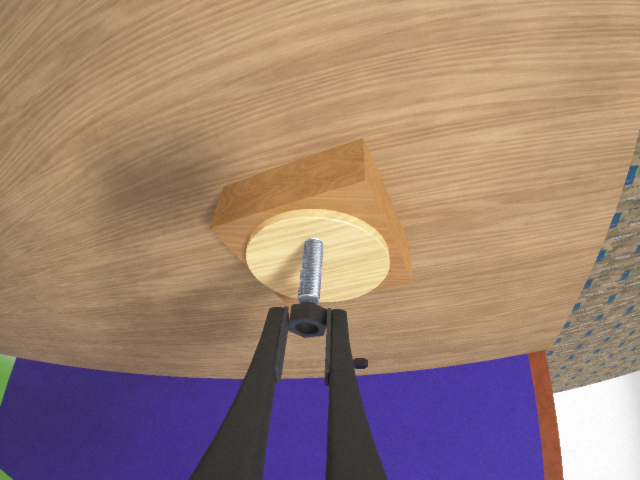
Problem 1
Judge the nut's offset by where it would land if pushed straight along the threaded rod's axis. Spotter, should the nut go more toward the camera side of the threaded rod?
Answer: Yes
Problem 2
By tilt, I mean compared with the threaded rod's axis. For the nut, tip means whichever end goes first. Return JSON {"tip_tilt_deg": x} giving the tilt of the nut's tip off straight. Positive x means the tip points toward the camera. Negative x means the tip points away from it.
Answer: {"tip_tilt_deg": -3}
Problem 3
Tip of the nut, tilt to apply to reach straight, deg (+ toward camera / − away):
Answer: 3°
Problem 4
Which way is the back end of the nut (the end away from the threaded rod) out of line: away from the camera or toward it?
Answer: Toward it
